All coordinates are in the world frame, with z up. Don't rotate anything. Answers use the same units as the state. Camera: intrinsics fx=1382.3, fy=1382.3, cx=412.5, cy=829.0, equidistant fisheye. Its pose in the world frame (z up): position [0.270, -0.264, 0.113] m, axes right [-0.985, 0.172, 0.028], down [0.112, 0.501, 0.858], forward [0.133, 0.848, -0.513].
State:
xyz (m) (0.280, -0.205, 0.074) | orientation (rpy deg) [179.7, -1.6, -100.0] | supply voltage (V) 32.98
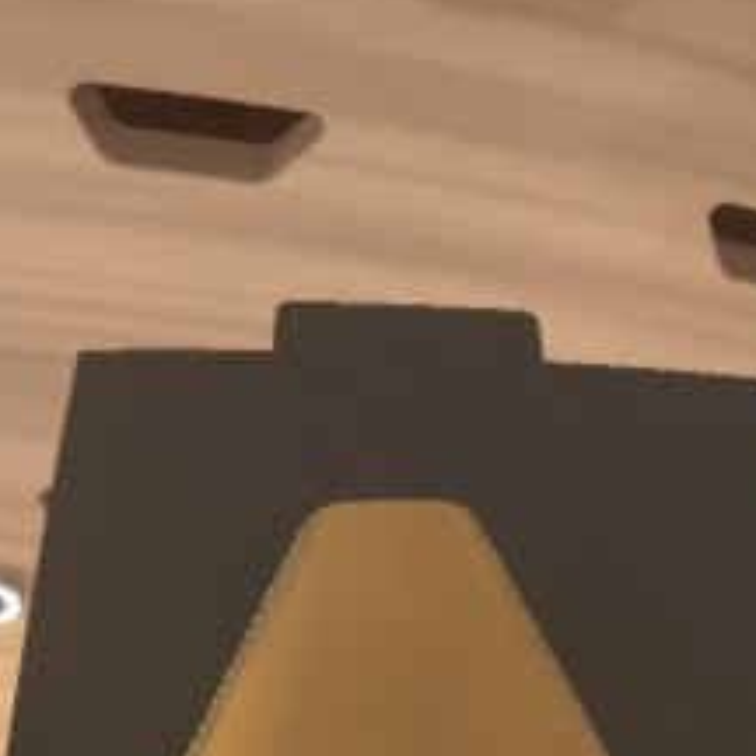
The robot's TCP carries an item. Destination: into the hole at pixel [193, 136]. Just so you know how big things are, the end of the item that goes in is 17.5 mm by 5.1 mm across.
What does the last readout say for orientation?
[179.7, -1.6, -100.0]

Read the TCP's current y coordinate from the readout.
-0.205

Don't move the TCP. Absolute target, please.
(0.280, -0.205, 0.074)
